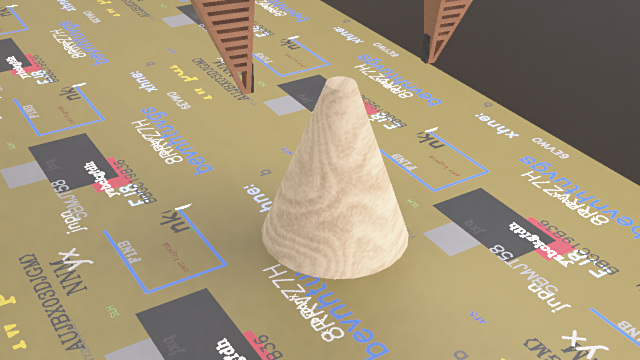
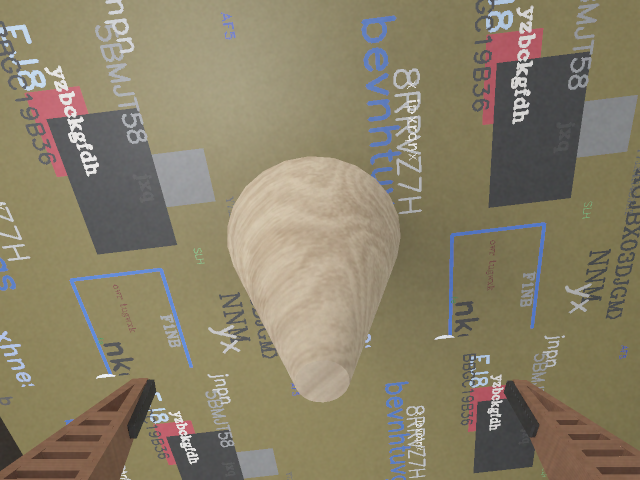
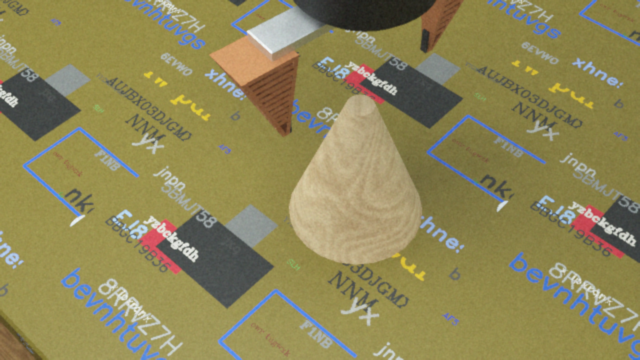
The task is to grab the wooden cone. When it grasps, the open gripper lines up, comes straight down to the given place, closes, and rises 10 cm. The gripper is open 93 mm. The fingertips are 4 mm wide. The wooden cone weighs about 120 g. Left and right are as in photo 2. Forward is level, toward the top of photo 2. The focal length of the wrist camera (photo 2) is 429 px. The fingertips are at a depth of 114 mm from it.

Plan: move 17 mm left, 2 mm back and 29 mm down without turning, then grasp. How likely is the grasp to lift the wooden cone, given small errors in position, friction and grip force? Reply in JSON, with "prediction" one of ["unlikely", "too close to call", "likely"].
{"prediction": "likely"}

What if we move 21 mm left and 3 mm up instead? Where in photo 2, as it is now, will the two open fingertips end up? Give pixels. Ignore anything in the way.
[69, 394] and [430, 395]

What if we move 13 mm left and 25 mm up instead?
[52, 474] and [492, 471]

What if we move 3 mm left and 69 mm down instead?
[200, 261] and [426, 265]

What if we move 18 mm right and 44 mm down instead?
[244, 292] and [500, 296]

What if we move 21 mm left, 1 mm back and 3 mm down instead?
[82, 381] and [425, 382]

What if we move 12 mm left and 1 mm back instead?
[110, 388] and [460, 389]

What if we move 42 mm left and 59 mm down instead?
[92, 275] and [335, 279]

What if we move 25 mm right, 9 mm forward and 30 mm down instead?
[259, 292] and [544, 296]
